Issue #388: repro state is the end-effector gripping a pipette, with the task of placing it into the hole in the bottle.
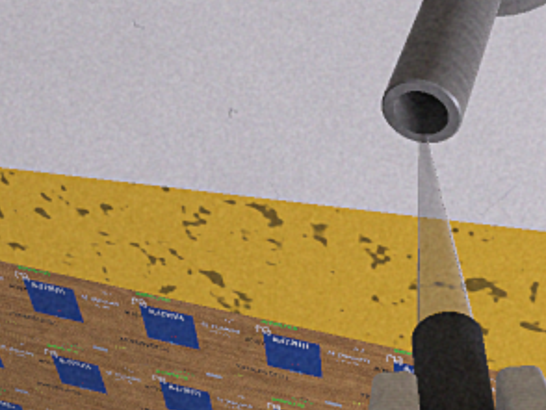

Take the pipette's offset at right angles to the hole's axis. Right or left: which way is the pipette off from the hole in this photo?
It's off to the right.
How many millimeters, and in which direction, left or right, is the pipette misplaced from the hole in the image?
1.8 mm, right
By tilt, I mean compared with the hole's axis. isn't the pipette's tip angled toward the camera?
no
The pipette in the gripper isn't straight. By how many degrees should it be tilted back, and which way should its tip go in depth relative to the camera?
13°, tip toward the camera
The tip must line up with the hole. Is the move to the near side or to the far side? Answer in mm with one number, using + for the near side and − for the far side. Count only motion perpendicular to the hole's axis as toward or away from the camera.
2.3
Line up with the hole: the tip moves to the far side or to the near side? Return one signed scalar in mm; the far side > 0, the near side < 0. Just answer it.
-2.3
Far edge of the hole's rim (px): [414, 132]
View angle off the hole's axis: 42°
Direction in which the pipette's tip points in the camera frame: [-0.01, -0.55, 0.83]
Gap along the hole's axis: 3.3 mm
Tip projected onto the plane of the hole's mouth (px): [427, 126]
